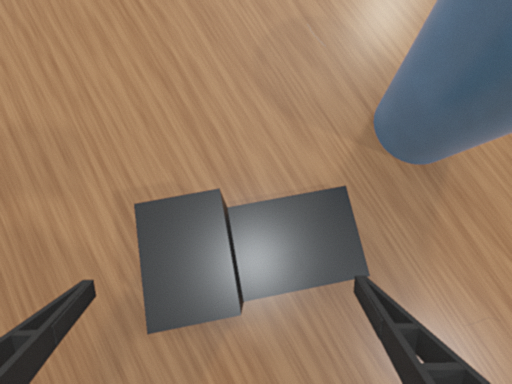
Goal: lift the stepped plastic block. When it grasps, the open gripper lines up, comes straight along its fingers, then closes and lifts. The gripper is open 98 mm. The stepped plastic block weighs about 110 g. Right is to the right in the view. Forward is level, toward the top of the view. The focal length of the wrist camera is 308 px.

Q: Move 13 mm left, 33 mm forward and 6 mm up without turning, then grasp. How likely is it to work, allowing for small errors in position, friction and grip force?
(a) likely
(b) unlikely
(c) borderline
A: a

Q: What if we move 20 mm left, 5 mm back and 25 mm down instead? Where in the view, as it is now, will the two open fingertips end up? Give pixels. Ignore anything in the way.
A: [77, 294] and [293, 291]

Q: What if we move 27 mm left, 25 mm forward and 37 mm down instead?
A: [83, 232] and [274, 229]

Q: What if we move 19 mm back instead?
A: [89, 342] and [357, 337]

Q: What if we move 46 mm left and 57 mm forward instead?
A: [1, 145] and [235, 143]

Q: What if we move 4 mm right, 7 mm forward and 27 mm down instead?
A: [134, 268] and [342, 265]

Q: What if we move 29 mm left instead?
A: [18, 286] and [279, 282]

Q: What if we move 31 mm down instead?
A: [127, 283] and [332, 279]
